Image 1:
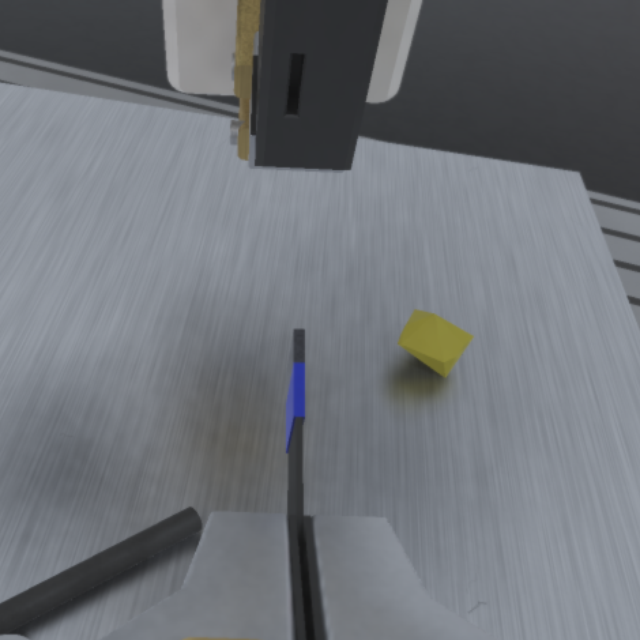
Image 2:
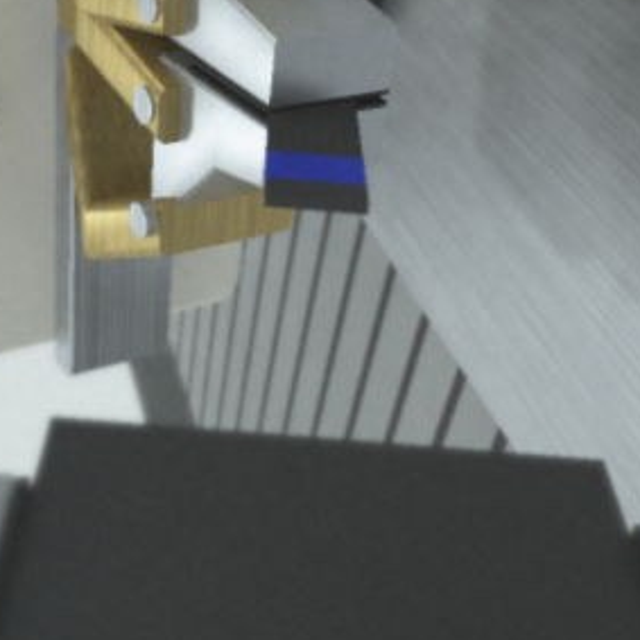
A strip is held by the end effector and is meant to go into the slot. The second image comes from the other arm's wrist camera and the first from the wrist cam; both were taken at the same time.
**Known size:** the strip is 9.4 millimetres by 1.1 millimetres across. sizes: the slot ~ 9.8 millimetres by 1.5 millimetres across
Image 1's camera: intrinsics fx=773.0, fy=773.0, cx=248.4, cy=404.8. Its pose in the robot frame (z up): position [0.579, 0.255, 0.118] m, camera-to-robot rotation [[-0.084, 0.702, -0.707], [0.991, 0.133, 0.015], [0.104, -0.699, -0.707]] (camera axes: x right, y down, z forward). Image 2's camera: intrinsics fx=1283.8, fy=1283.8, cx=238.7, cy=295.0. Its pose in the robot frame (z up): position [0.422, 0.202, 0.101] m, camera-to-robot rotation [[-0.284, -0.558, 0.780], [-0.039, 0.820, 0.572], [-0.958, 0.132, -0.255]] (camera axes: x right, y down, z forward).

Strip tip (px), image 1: (294, 351)
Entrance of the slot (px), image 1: (294, 87)
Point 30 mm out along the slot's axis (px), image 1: (294, 274)
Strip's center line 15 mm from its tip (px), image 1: (294, 481)
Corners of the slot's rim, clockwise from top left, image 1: (292, 55), (304, 55), (297, 116), (285, 115)
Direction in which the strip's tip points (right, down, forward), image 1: [0.03, -0.90, 0.44]
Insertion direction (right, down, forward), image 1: [0.03, -0.90, 0.44]
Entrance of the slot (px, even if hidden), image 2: (329, 485)
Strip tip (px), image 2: (316, 205)
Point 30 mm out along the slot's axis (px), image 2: (319, 259)
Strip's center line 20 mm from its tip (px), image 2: (312, 120)
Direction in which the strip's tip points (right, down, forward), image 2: [-0.03, 0.50, -0.87]
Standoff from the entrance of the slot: 40.3 mm
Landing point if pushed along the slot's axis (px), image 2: (329, 485)
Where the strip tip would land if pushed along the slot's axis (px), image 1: (294, 87)
